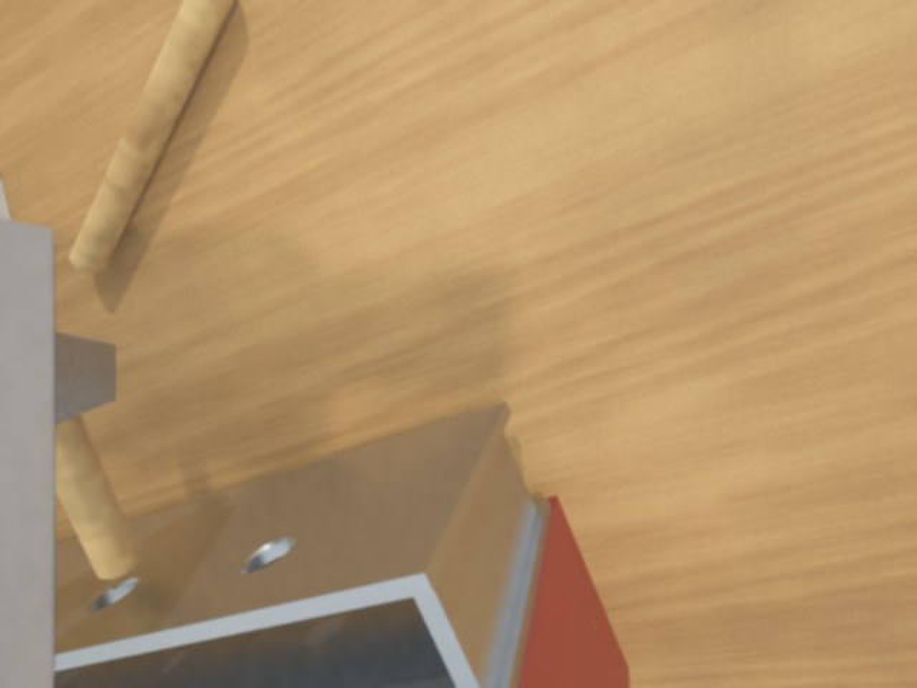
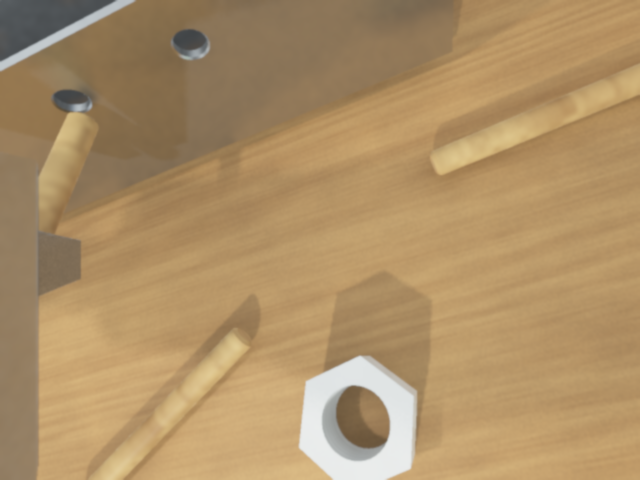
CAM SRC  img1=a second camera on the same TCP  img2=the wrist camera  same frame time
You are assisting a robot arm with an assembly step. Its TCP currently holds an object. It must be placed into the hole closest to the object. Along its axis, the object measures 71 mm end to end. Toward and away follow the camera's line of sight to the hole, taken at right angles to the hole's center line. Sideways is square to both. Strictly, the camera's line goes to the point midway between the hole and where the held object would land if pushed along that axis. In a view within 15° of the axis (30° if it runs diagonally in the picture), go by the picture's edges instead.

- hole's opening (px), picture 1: [113, 594]
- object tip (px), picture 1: [121, 567]
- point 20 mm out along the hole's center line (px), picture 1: [57, 496]
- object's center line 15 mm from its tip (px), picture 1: [90, 501]
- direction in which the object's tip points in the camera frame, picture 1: [0.11, 0.91, 0.40]
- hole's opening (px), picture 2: [72, 102]
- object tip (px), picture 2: [84, 119]
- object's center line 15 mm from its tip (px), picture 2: [63, 167]
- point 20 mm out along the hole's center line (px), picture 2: [75, 169]
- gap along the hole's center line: 3.0 mm
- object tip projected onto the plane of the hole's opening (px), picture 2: [84, 110]
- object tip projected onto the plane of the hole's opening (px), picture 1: [129, 581]
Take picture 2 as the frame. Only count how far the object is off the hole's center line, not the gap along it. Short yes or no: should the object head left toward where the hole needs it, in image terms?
Yes
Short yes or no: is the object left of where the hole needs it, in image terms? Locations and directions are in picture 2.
No
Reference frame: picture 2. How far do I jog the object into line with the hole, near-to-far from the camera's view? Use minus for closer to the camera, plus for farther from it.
-2.6 mm
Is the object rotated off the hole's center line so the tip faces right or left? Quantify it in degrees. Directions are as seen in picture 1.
2.9° left
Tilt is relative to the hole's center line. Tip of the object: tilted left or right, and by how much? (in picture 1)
Left by 2.9°
